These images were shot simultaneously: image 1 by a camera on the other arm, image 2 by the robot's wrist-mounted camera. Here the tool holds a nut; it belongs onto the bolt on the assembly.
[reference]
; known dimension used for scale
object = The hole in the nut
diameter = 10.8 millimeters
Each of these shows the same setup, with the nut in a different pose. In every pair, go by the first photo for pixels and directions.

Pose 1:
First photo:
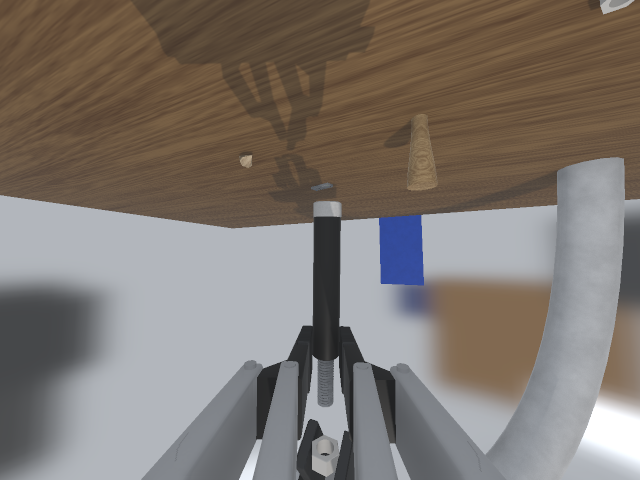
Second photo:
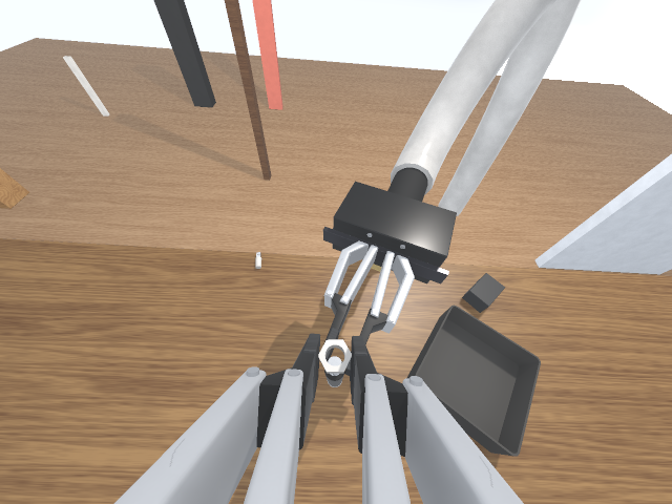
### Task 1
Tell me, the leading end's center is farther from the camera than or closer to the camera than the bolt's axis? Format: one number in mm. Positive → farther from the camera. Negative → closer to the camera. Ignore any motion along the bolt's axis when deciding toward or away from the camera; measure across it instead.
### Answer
0.0
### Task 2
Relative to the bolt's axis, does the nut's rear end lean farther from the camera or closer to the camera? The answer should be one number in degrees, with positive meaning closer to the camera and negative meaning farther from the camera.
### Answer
0
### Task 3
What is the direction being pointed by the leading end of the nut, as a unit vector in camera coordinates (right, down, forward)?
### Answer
[0.01, -1.00, -0.02]
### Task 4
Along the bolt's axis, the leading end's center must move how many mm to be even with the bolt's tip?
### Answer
27.7 mm

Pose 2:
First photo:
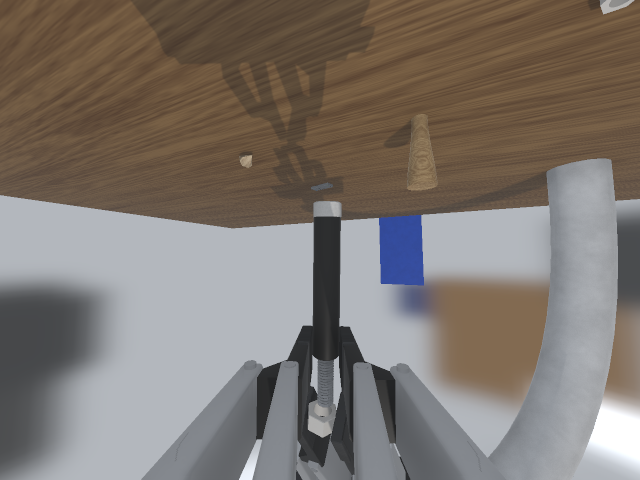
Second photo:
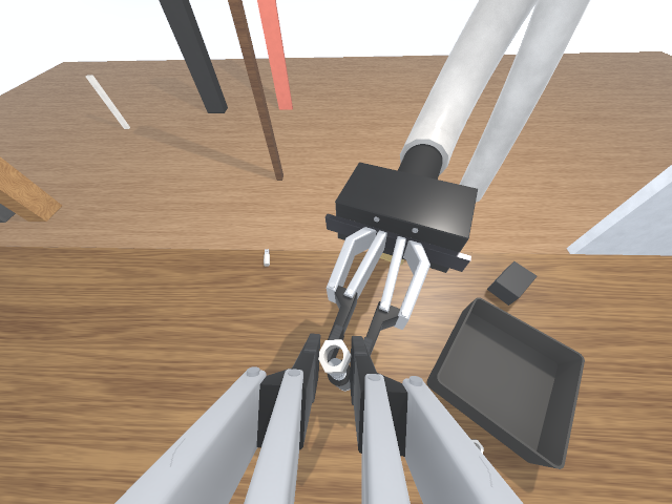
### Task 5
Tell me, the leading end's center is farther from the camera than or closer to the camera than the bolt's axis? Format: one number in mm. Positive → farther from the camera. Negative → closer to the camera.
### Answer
-4.6
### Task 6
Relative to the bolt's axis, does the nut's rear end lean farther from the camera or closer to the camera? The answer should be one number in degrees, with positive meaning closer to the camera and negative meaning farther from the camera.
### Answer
-2
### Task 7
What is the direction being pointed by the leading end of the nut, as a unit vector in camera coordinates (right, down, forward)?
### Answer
[0.09, -0.99, -0.06]
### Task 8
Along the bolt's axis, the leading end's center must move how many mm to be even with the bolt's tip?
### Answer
1.0 mm

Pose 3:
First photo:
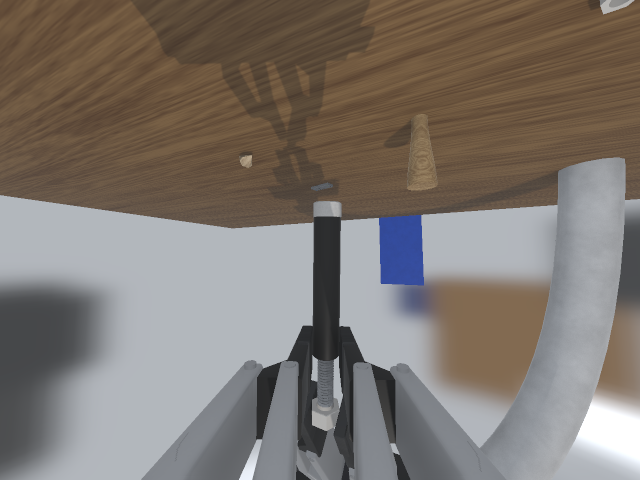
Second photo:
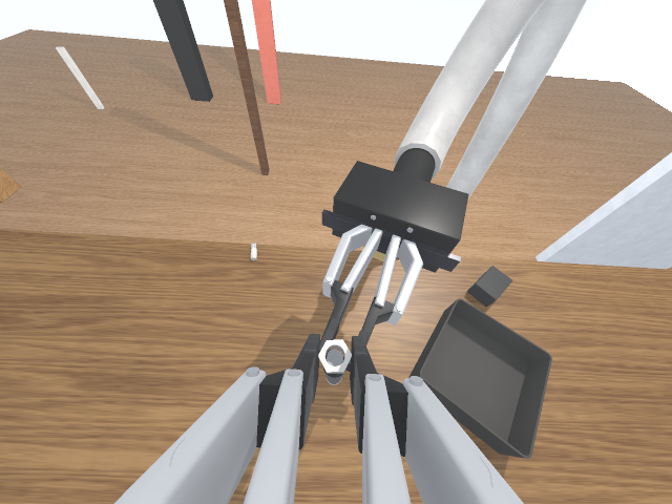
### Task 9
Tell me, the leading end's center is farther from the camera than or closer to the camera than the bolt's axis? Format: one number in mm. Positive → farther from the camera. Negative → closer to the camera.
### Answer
0.0
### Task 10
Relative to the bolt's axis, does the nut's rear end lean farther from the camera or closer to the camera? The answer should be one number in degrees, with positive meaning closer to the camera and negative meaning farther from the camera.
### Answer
0
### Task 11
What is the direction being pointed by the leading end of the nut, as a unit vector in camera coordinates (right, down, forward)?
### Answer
[0.01, -1.00, -0.02]
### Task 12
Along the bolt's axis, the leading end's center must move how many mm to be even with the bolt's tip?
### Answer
1.4 mm

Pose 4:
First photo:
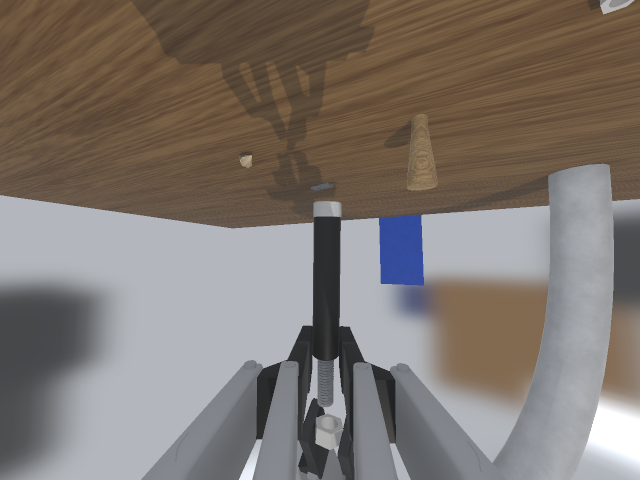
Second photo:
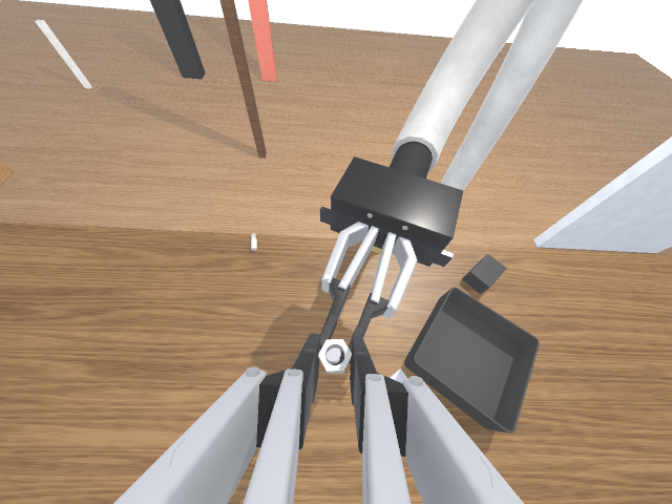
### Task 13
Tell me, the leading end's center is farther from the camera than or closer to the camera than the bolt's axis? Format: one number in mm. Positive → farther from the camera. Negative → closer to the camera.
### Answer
2.6
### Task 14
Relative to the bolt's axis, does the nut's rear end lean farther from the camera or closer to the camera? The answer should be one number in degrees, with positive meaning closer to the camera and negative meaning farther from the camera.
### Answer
6
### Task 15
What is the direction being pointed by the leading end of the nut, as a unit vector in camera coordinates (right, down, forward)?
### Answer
[0.07, -0.99, 0.09]
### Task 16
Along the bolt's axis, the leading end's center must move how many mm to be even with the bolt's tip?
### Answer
14.8 mm

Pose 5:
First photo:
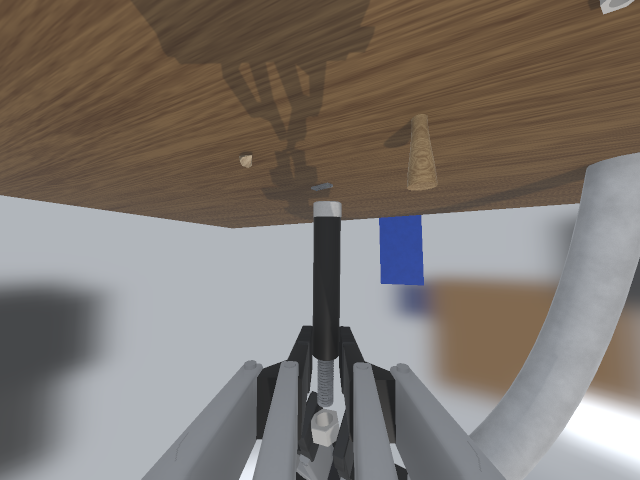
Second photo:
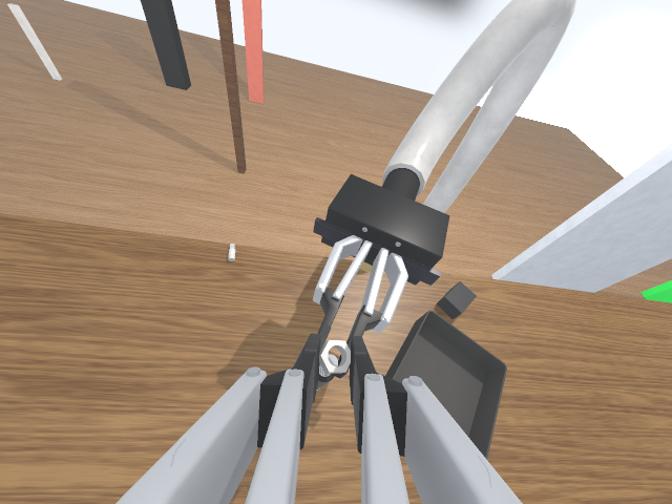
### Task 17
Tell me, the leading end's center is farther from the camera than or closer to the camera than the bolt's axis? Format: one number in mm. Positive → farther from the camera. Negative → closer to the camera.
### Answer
-1.3
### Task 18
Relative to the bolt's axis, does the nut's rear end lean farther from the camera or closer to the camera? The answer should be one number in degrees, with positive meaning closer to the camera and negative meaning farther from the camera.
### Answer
1
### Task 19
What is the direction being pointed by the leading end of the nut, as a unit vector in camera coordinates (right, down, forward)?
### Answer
[-0.16, -0.99, 0.00]
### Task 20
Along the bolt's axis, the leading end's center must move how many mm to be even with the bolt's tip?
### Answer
9.4 mm

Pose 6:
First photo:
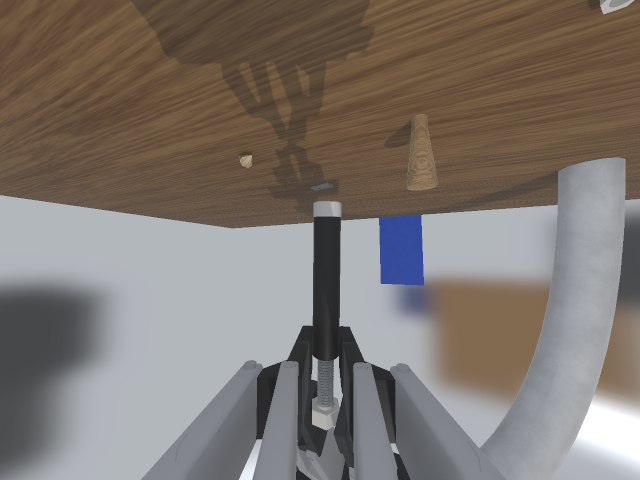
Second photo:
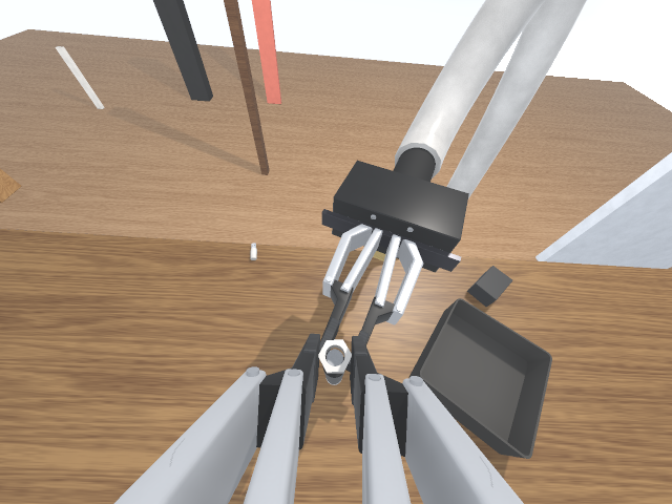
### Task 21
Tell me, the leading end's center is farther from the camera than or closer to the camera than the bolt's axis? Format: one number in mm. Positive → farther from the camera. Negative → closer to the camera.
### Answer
-0.1
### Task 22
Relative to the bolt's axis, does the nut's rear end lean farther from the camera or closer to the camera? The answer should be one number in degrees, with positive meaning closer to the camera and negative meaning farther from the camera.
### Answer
0
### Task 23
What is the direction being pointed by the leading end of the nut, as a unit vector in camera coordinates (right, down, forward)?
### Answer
[0.01, -1.00, -0.02]
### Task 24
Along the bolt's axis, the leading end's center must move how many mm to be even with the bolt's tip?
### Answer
0.9 mm
